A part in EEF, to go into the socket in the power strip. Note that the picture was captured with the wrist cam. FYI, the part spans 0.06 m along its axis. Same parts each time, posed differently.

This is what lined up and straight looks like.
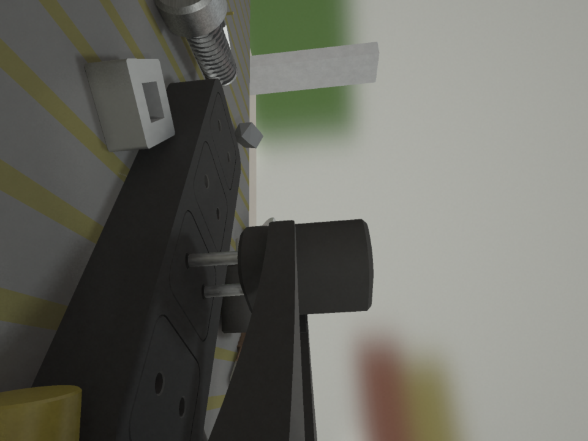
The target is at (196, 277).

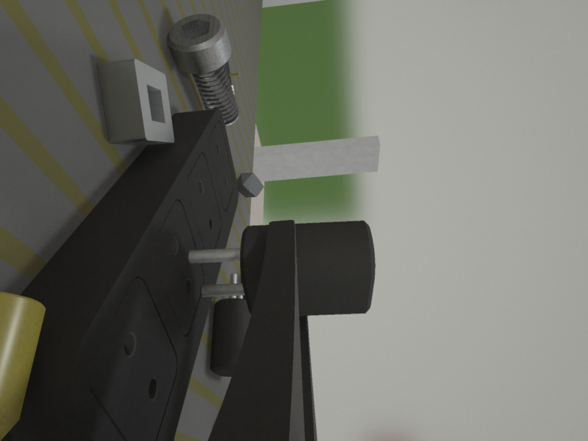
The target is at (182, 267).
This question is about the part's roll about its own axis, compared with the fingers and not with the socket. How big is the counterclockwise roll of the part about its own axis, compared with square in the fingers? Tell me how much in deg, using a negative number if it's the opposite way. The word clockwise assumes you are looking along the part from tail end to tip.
-3
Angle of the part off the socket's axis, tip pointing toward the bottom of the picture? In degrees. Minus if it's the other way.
-2
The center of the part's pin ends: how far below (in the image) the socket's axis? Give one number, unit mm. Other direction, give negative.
+2.9
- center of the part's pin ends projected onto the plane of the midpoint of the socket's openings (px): (182, 275)

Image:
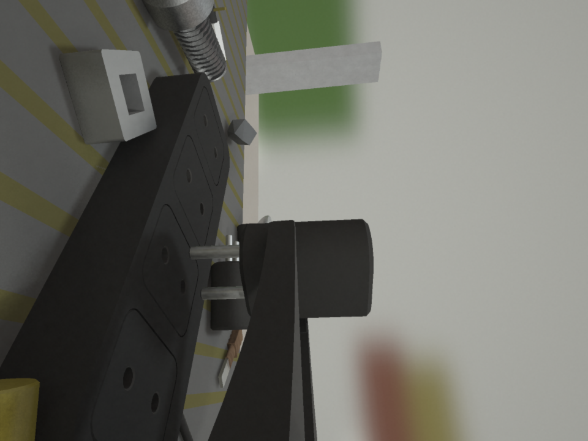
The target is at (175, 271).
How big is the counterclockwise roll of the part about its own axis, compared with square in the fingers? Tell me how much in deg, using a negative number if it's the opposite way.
-13
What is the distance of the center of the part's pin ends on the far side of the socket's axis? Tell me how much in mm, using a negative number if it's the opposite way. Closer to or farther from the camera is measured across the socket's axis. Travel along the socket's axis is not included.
+1.7
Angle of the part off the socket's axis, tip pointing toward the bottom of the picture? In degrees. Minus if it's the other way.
-1
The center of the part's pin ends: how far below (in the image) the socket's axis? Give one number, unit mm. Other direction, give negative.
+1.3
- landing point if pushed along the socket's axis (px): (177, 275)

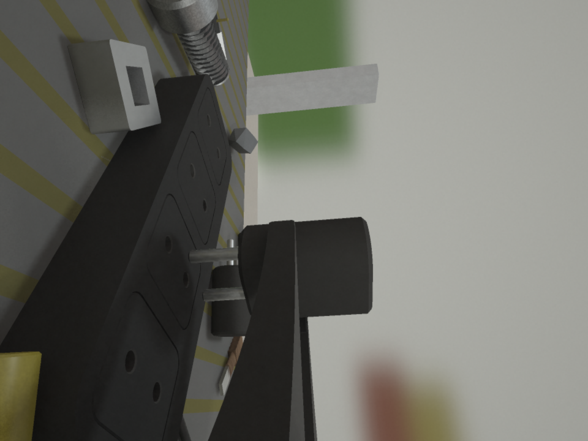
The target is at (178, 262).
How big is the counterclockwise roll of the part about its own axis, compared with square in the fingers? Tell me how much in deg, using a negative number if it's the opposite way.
-11
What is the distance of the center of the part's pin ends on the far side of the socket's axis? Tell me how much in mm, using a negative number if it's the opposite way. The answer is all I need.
+3.7
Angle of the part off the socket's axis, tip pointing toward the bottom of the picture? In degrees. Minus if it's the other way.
0
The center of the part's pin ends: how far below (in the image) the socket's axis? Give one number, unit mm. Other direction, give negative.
+5.5
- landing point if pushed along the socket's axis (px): (182, 277)

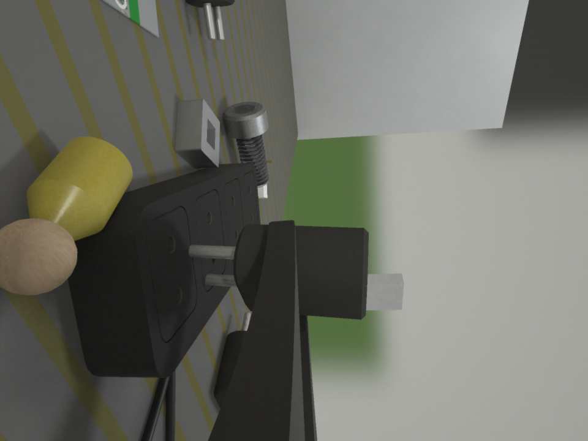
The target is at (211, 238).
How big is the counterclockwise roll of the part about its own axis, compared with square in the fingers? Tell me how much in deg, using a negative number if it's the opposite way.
+4
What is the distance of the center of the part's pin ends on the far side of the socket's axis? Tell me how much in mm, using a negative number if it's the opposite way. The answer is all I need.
-31.8
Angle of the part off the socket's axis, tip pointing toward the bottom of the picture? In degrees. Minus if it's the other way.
-4
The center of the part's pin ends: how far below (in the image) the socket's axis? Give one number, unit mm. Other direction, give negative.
+10.9
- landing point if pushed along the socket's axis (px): (183, 266)

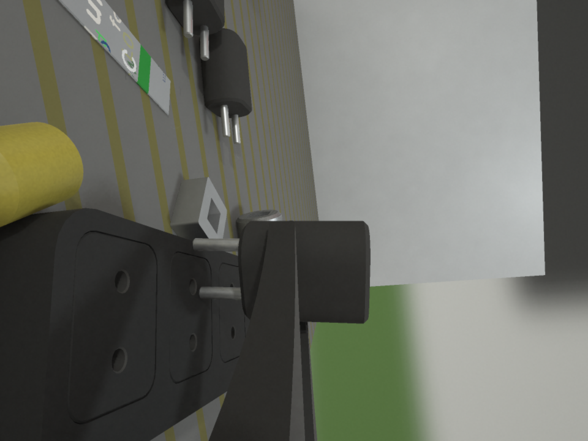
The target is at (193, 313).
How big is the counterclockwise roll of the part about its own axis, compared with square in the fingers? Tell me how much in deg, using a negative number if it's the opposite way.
-28
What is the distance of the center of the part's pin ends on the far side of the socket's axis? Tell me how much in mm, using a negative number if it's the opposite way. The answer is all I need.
+1.2
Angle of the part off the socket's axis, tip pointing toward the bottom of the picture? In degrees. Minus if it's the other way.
-5
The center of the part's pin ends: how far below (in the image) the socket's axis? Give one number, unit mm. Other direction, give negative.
-15.5
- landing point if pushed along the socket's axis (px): (193, 269)

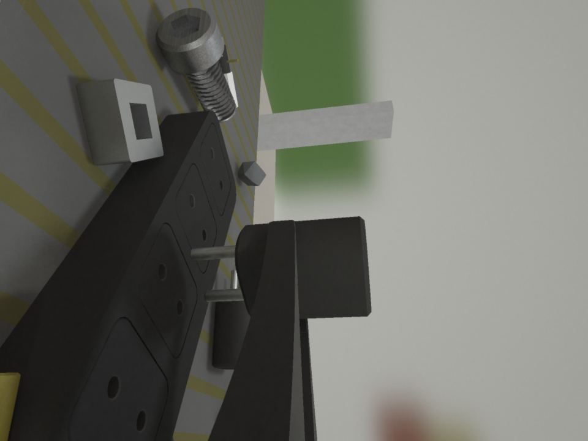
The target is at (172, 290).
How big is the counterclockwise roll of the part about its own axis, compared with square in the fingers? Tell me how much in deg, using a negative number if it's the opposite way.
-17
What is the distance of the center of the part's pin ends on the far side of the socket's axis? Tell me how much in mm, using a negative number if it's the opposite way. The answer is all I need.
+3.9
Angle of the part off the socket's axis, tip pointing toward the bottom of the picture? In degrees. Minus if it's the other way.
0
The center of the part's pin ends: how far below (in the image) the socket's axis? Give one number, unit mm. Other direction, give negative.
-4.5
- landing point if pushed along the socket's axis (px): (176, 277)

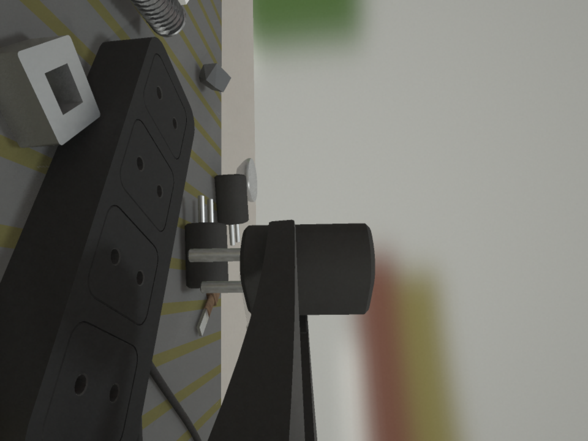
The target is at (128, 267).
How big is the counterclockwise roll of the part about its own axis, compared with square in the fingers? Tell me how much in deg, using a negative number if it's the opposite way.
0
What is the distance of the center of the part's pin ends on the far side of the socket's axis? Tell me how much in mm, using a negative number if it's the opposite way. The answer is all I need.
-1.7
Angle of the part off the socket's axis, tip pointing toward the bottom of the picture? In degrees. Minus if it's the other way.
-1
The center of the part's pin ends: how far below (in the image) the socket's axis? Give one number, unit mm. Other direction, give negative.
+2.4
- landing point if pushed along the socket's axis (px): (126, 274)
